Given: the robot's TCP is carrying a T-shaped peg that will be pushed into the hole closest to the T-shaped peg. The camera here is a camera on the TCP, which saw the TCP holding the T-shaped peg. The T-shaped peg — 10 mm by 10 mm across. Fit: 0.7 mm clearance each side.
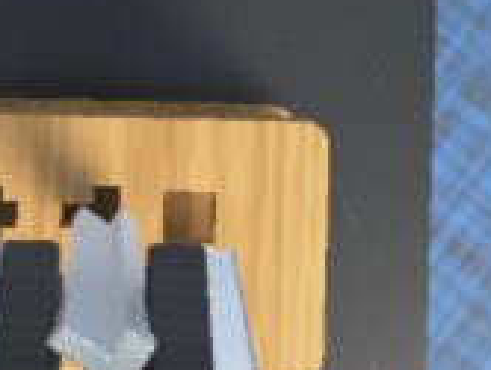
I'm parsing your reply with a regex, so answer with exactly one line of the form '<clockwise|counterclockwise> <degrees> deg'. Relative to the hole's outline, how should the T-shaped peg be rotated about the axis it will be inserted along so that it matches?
counterclockwise 31 deg
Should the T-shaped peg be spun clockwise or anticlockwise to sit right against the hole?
anticlockwise
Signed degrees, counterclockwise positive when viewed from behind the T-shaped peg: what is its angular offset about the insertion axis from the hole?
-31
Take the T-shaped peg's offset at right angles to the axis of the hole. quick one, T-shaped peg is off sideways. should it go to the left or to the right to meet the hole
to the left
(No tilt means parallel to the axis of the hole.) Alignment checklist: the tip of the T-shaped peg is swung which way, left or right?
right
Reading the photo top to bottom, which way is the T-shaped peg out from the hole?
Toward the bottom
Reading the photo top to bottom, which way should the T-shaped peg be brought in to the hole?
Toward the top
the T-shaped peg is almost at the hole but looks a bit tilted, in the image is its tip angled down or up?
its tip is angled down.
